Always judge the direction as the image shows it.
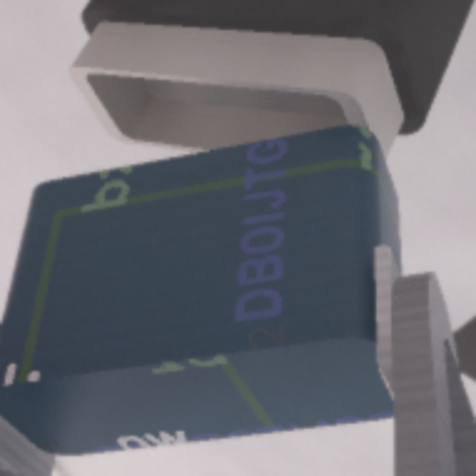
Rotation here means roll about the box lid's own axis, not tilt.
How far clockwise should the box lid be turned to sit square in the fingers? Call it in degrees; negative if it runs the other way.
0
